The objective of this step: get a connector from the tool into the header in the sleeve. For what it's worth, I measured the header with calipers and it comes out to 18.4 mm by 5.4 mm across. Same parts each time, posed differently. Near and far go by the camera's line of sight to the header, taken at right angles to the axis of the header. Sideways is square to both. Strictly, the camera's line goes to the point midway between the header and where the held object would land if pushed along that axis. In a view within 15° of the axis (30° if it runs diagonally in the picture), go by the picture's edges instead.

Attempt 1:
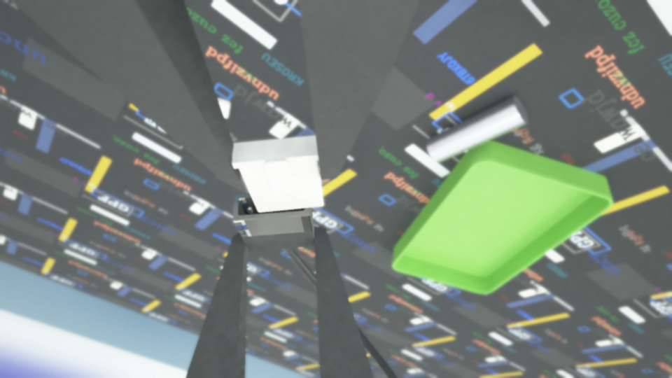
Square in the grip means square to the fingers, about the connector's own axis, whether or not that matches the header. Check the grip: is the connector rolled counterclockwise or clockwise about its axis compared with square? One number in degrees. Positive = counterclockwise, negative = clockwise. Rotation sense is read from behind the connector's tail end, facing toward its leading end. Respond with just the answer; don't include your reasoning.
5
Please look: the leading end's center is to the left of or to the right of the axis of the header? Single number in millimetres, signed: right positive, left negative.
5.3
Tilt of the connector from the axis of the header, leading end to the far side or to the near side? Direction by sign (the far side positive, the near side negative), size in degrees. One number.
-1
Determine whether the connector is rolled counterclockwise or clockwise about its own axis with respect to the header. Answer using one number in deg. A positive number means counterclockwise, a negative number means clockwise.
1
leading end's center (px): [290, 201]
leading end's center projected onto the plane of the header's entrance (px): [290, 202]
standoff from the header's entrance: 0.3 mm

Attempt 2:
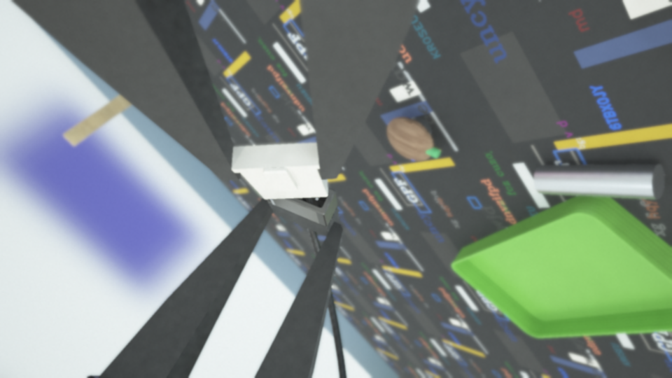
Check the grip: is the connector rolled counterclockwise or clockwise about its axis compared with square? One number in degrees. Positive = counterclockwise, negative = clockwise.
0
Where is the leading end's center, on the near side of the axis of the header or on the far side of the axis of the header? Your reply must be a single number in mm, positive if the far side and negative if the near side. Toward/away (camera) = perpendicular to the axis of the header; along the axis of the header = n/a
-2.4
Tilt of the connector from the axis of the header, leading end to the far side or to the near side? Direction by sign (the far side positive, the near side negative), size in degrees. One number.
4
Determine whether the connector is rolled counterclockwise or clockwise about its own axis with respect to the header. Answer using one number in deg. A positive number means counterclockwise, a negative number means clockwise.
25
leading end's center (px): [295, 189]
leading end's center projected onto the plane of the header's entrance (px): [298, 196]
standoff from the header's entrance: 5.3 mm

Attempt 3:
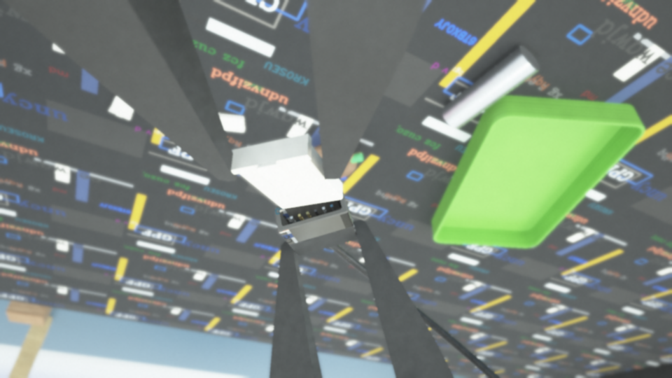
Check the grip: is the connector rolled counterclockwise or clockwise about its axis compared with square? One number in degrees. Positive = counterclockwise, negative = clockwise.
0
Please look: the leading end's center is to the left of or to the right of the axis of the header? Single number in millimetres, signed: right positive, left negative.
2.3
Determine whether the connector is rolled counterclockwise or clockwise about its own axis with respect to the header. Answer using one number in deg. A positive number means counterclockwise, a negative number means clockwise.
-13
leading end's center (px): [312, 196]
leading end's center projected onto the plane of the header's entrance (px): [318, 208]
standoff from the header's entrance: 8.3 mm

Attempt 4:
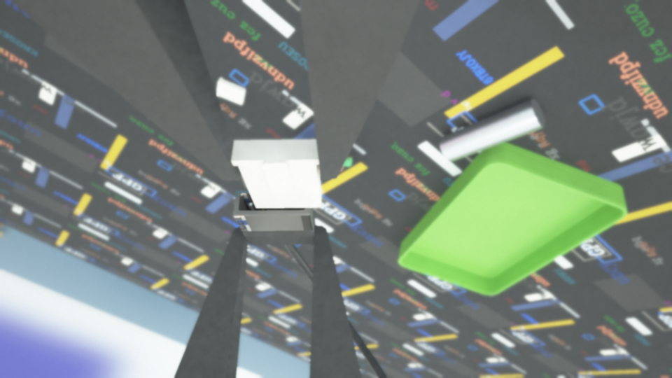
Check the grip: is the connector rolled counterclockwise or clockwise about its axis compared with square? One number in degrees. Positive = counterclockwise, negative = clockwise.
0
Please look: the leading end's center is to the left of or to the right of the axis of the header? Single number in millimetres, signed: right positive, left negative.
4.5
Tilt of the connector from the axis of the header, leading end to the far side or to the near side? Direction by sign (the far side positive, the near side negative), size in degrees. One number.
0
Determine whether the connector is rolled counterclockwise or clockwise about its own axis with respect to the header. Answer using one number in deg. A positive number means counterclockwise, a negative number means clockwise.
0
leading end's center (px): [288, 200]
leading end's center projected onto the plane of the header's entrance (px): [288, 200]
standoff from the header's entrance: 0.2 mm

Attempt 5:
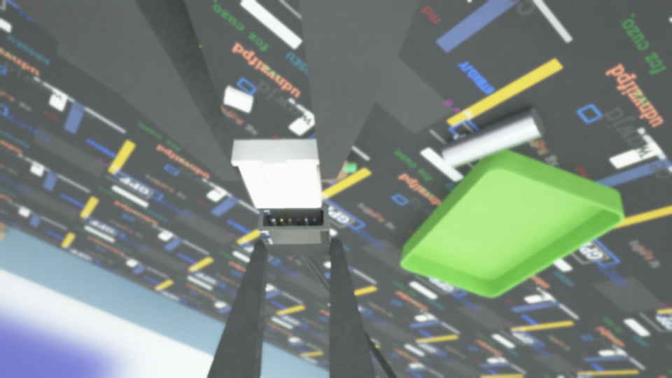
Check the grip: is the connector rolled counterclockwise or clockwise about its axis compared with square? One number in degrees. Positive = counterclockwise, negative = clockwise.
0
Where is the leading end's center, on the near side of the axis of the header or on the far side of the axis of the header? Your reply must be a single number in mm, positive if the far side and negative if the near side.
0.0
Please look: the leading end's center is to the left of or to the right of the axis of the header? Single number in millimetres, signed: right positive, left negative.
0.0
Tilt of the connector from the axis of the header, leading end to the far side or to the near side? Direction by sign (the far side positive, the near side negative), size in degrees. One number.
0
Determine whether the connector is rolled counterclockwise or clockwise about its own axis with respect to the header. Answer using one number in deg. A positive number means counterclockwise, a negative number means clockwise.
0
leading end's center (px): [288, 200]
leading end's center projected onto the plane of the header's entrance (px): [293, 217]
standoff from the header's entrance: 12.2 mm

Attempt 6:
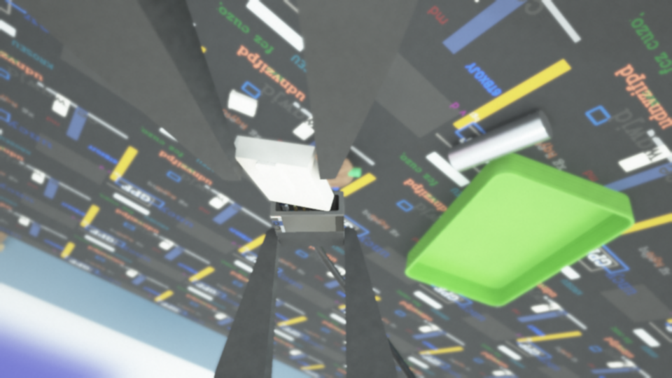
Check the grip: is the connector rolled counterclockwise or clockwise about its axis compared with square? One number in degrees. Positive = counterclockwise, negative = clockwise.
-16
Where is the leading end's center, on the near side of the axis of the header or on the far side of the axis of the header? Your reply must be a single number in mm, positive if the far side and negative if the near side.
-0.9
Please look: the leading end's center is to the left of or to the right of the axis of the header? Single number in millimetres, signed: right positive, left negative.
-1.4
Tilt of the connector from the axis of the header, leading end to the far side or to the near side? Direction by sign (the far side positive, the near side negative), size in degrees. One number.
2
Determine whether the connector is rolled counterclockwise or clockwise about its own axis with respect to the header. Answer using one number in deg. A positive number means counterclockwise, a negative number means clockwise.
-16
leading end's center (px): [301, 197]
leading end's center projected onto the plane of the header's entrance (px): [303, 206]
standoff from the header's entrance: 5.4 mm

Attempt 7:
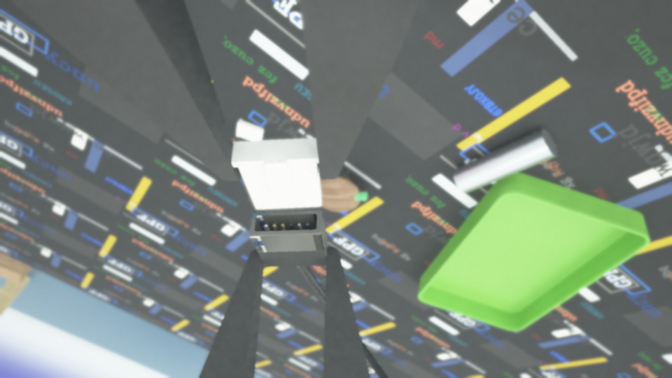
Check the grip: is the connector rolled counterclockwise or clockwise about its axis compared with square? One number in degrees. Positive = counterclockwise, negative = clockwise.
2
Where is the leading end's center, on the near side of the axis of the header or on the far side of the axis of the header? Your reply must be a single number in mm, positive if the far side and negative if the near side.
0.7
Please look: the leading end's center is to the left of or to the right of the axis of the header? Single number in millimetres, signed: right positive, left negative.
2.7
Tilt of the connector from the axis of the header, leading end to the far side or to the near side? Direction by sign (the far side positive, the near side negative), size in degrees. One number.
6
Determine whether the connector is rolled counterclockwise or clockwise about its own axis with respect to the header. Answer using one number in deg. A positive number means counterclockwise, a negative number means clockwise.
2
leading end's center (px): [288, 200]
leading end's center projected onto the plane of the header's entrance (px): [294, 217]
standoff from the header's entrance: 10.1 mm

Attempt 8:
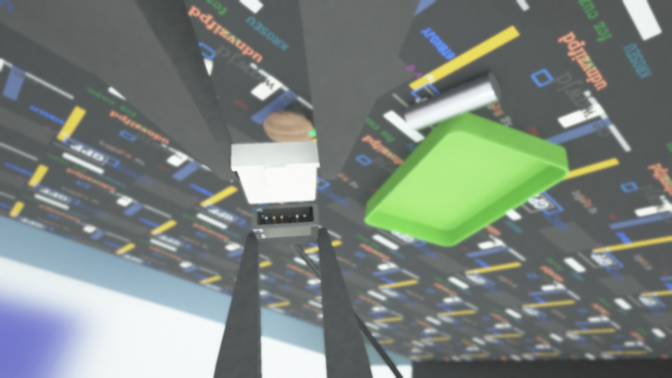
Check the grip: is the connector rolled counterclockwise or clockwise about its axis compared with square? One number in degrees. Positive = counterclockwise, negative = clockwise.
4
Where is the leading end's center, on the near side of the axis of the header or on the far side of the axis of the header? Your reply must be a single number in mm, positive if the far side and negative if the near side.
-0.1
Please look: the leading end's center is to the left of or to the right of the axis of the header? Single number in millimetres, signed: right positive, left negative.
0.1
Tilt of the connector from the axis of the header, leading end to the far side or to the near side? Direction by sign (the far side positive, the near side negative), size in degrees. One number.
0
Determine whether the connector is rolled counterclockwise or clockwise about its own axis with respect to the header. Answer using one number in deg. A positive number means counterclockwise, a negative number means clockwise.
0
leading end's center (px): [281, 193]
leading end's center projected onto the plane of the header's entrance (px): [285, 215]
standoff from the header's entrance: 20.9 mm
